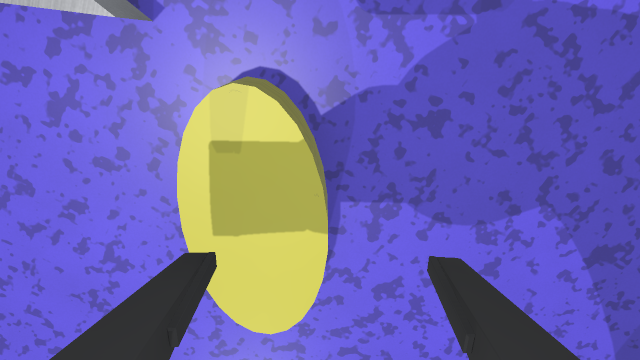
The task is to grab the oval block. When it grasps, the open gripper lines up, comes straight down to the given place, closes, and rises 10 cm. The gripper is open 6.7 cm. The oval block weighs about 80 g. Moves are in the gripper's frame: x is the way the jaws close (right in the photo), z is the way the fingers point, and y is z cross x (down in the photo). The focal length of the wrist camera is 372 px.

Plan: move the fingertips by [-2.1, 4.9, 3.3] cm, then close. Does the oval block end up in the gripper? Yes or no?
No

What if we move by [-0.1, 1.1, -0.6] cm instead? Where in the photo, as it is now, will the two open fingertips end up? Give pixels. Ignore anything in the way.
[211, 299] and [425, 304]
